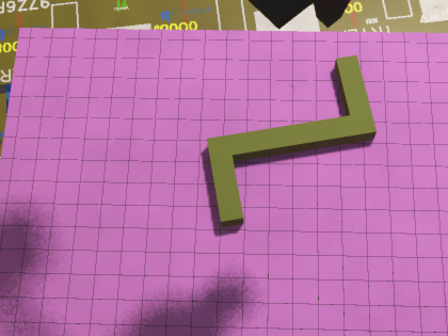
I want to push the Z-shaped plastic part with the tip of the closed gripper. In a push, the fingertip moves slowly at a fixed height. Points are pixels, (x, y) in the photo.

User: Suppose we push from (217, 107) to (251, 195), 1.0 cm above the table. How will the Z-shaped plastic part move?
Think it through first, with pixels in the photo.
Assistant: In the photo, it goes mostly down.
The center of mass is at (291, 138).
The push's line passes left of the center of mass.
Pushing down, left of the center of mass, turns it counterclockwise.
Answer: It slides, and turns counterclockwise by about 30° (seen from above).
